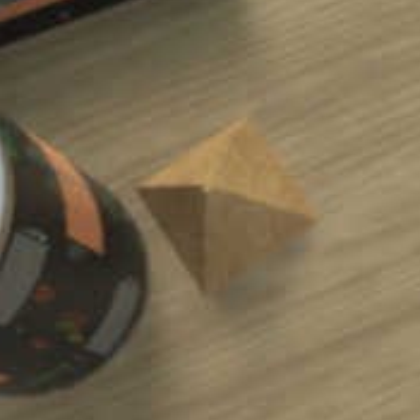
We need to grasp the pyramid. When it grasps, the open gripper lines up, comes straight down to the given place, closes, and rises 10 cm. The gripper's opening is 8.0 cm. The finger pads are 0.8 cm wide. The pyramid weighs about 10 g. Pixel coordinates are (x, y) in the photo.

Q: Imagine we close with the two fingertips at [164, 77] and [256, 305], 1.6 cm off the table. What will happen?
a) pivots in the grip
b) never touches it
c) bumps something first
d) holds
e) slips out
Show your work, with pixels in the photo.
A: Way in: clear.
The fingers overlap it by 0.9 cm from their tips.
They meet a corner or a slope.
That's too steep for friction to hold.
Answer: e
